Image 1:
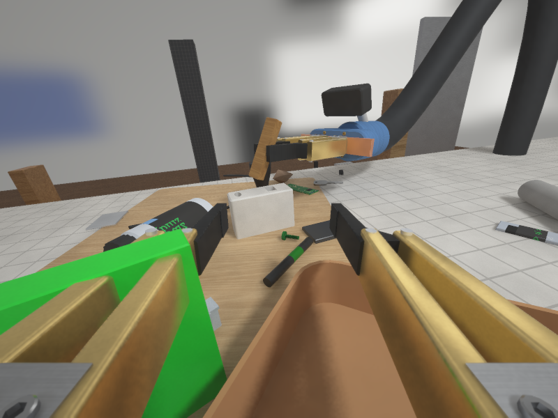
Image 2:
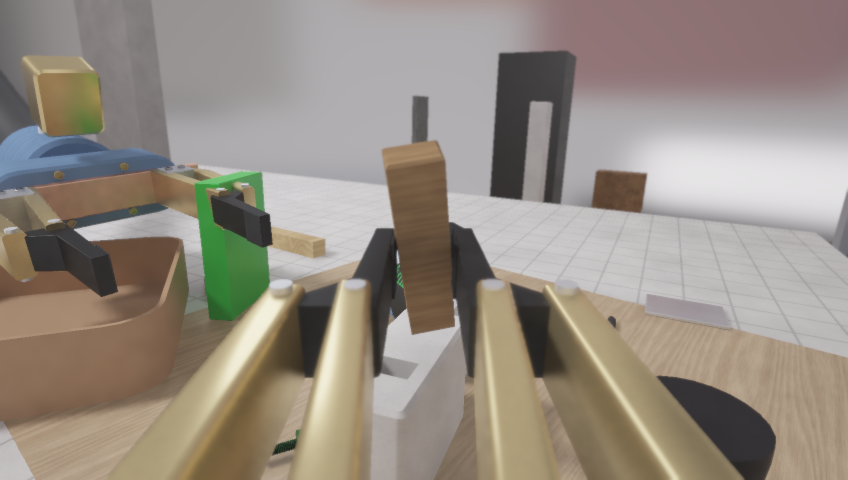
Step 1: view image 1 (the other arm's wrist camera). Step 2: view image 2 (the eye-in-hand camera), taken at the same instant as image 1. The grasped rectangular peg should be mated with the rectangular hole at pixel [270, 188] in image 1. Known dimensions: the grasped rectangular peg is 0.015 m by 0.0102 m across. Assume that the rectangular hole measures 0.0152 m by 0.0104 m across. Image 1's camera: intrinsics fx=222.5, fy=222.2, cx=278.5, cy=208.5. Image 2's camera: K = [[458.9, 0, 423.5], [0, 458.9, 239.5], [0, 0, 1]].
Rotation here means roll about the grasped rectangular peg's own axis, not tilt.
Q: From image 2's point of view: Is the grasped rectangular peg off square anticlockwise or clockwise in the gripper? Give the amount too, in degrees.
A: 10 degrees anticlockwise
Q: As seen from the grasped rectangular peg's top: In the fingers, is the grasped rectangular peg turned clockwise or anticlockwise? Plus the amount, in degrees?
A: 10 degrees anticlockwise
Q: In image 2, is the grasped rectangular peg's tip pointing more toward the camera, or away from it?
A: Away
